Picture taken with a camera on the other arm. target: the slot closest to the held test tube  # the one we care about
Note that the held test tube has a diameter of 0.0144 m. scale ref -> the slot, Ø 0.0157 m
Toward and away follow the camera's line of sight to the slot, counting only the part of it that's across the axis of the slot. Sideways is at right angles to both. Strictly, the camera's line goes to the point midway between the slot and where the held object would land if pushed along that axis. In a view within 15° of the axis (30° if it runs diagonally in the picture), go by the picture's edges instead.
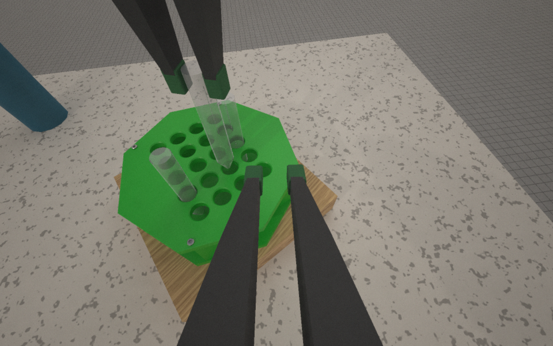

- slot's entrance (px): (229, 166)
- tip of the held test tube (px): (228, 166)
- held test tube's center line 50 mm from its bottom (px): (213, 124)
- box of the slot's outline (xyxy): [221, 159, 238, 174]
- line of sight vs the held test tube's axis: 38°
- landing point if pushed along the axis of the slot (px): (228, 169)
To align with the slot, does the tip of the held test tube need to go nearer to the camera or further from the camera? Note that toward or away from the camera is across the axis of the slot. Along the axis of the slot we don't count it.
further
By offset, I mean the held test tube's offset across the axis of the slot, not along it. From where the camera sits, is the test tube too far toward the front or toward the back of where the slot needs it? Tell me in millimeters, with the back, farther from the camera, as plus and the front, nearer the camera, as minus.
-2.5 mm
